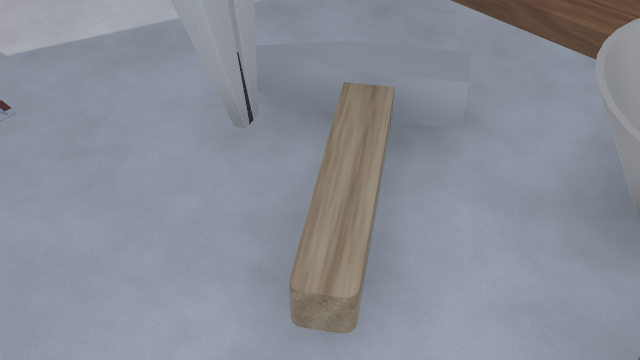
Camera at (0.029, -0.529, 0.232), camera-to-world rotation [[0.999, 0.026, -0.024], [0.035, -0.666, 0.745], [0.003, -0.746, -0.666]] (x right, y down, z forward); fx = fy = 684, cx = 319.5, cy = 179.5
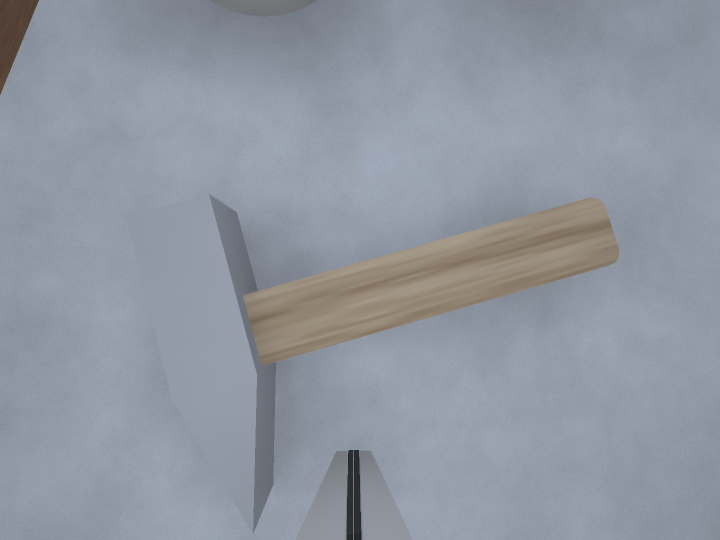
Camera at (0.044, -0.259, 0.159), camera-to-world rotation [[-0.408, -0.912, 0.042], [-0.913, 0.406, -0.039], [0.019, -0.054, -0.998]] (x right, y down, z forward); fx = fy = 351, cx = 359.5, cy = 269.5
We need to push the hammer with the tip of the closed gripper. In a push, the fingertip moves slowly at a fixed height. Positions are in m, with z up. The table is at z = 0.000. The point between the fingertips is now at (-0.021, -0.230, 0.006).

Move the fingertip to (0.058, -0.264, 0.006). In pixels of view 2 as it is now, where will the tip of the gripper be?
(351, 255)

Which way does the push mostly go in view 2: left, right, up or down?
up

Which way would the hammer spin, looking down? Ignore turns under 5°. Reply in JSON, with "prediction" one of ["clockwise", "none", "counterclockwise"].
{"prediction": "counterclockwise"}

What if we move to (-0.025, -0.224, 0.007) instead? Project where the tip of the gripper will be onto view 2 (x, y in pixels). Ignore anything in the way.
(343, 476)
